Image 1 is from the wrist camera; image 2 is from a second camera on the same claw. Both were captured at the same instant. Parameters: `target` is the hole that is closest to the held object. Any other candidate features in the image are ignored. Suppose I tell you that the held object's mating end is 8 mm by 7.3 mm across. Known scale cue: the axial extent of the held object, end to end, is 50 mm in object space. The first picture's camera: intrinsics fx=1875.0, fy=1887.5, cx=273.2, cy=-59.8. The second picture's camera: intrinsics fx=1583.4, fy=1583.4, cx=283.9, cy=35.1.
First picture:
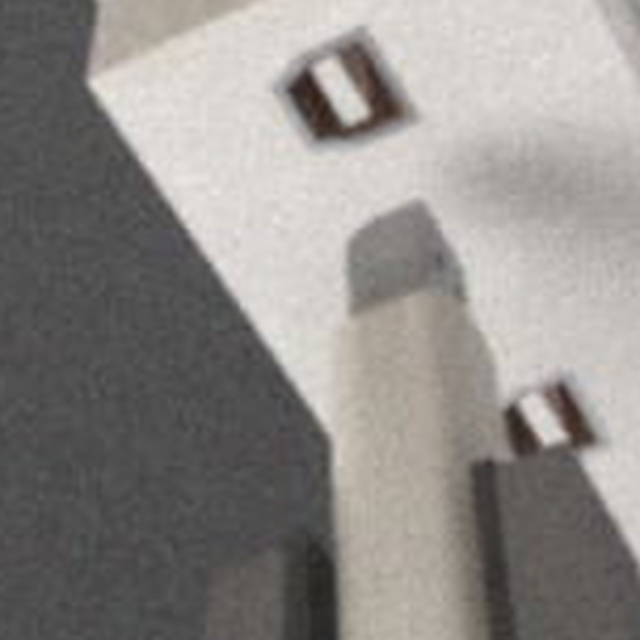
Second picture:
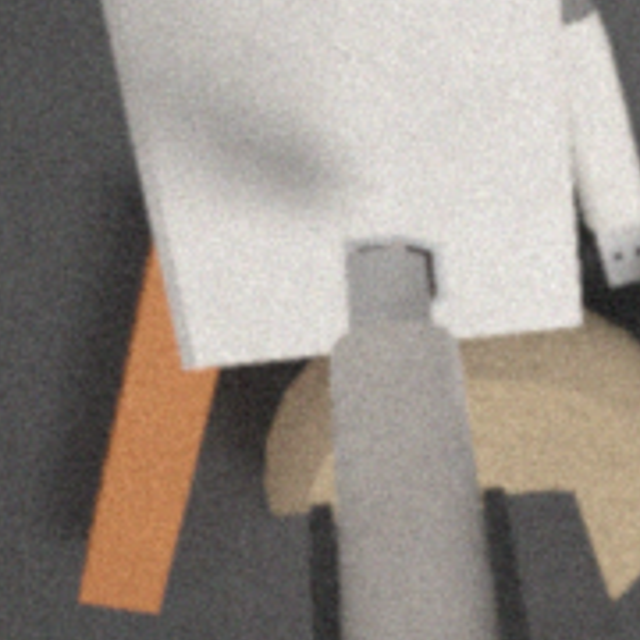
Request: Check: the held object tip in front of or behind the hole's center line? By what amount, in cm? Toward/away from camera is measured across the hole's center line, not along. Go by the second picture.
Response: in front, 0.82 cm

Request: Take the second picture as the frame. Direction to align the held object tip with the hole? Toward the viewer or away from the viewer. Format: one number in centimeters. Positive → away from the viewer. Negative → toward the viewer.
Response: 0.82

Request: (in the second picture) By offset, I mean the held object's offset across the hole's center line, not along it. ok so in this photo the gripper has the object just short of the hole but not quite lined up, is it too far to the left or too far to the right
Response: too far to the left

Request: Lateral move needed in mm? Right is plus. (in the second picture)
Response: 0.9 mm

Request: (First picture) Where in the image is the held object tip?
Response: [401, 249]

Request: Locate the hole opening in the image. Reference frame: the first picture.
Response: [341, 96]

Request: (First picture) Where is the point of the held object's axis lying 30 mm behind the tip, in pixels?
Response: [429, 536]

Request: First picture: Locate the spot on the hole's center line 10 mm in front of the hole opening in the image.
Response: [345, 167]

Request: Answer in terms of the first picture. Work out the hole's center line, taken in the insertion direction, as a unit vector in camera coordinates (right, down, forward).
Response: [0.00, -0.47, 0.88]

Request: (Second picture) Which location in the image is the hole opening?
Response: [397, 277]

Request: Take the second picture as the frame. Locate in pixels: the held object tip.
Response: [387, 281]

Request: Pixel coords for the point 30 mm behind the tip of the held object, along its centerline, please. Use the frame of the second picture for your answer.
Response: [410, 521]

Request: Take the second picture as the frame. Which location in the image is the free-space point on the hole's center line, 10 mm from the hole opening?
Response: [403, 340]

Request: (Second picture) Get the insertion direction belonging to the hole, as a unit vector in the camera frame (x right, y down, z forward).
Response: [0.00, -0.47, 0.88]

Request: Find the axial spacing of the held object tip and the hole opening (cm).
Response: 1.13 cm

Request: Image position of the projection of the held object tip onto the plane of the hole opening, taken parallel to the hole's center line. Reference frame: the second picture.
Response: [381, 212]

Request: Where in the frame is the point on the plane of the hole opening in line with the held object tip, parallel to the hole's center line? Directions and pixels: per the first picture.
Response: [393, 166]
